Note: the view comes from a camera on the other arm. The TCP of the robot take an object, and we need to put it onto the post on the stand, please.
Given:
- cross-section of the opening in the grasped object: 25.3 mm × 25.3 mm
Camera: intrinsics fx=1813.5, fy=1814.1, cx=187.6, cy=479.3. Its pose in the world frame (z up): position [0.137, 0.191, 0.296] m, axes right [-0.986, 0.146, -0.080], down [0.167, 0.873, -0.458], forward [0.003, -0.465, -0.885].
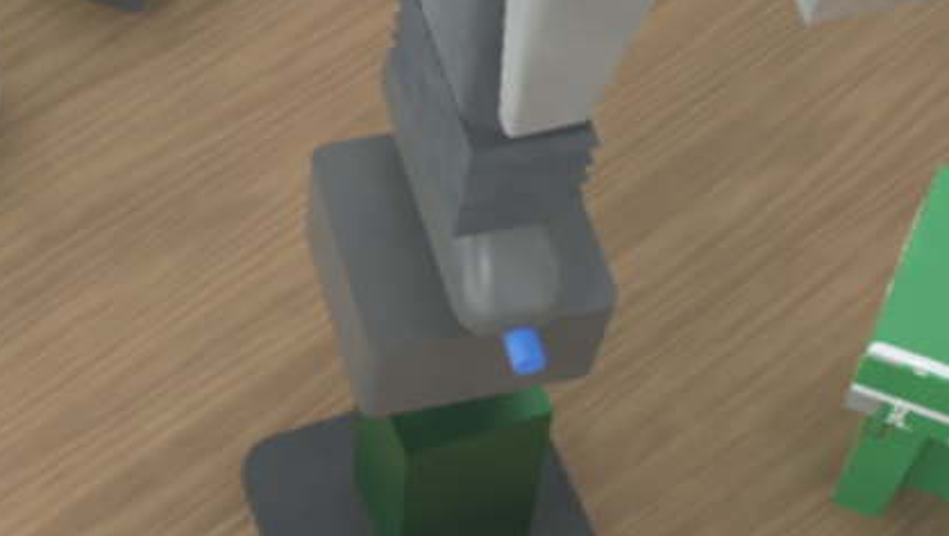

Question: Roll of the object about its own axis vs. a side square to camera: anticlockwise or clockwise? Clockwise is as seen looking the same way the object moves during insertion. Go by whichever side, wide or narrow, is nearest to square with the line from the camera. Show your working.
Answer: Across its leading end, its midline runs from (329, 319) to (560, 276)
Square to the camera, that would run from (328, 275) to (564, 321)
So it's rolled about 26° anticlockwise
So: anticlockwise

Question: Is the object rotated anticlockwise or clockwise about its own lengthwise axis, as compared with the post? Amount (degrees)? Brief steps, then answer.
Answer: Across its leading end, its midline runs from (329, 319) to (560, 276)
Matched to the post, that would run from (332, 327) to (557, 268)
So it's rolled about 5° clockwise
So: 5° clockwise

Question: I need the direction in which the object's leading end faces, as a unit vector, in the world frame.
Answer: [0.07, 0.00, -1.00]

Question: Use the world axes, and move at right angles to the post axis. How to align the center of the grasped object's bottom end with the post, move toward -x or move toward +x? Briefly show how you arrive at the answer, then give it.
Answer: Move to the right ≈ 1.9 mm, along [-0.96, 0.28, 0.00]
Move away from the viewer ≈ 1.1 mm, along [-0.28, -0.96, 0.00]
x: 1.9 × -0.96 + 1.1 × -0.28 = -2.1 mm
So: -x

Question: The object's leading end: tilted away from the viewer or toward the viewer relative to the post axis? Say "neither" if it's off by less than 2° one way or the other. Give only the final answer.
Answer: neither

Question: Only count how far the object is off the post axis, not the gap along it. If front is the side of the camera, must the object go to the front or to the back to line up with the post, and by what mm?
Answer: To the back, 1.1 mm.

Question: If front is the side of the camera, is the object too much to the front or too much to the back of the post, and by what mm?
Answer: Too much to the front, 1.1 mm.

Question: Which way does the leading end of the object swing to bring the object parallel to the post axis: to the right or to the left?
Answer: right

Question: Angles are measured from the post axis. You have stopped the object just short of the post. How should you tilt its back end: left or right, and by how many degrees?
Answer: Left, 4°

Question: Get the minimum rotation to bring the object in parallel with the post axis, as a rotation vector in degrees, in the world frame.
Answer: [0, 4, 0]

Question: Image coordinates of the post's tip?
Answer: (452, 369)

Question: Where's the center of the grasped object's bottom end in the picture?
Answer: (445, 298)

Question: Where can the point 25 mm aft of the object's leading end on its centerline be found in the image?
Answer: (468, 190)

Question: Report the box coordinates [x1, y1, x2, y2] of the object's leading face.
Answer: [301, 183, 597, 421]

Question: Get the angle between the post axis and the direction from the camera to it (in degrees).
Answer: 31

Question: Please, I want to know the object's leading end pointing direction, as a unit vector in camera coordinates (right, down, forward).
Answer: [0.01, 0.47, 0.88]

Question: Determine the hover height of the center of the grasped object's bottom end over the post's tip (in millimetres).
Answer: 21.4

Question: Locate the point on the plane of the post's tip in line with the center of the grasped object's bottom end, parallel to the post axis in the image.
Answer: (439, 375)

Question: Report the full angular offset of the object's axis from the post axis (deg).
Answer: 4
